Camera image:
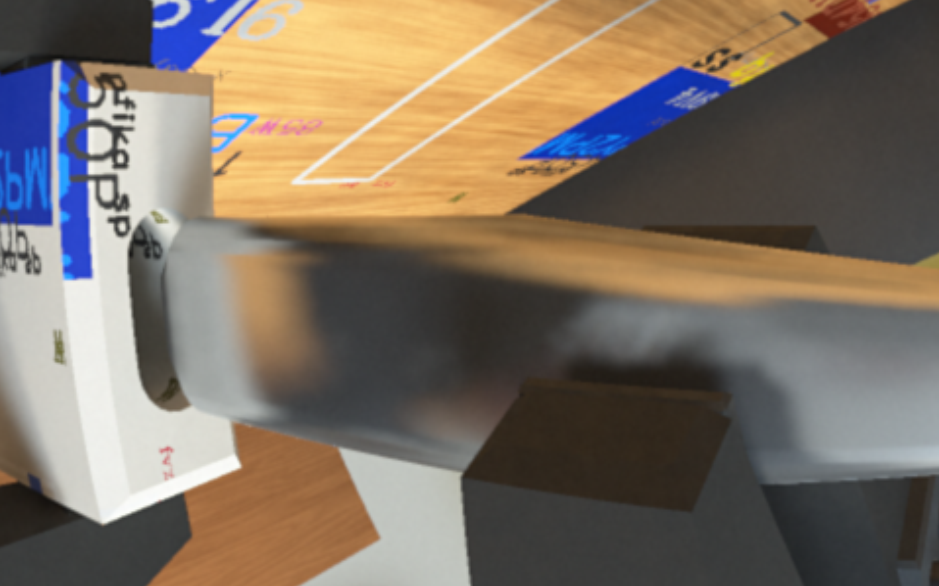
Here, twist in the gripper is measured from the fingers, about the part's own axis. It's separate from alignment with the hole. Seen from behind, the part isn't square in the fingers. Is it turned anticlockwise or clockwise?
clockwise
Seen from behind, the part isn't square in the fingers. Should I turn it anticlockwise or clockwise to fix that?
anticlockwise
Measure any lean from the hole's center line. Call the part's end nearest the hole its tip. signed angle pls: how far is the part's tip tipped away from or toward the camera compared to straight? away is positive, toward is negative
+4°
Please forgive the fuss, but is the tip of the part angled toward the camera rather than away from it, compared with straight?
No
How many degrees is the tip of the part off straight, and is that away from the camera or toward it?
4°, away from the camera
